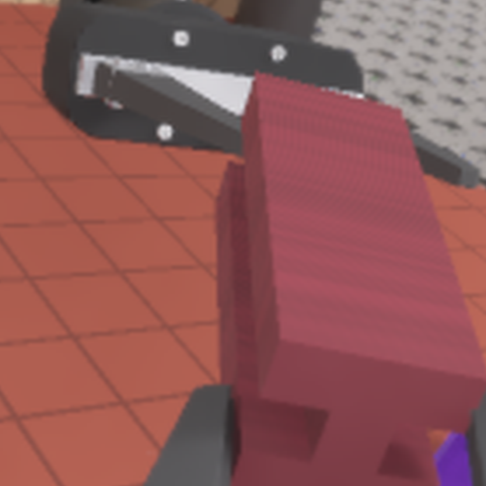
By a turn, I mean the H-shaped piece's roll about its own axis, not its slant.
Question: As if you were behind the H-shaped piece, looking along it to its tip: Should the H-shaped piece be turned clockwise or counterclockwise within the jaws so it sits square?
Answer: counterclockwise
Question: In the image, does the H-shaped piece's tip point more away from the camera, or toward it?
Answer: away
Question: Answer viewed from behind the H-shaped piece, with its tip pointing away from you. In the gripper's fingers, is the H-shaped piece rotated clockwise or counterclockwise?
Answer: clockwise
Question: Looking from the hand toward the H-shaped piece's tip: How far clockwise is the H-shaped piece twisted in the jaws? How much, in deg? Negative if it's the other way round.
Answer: 19.0
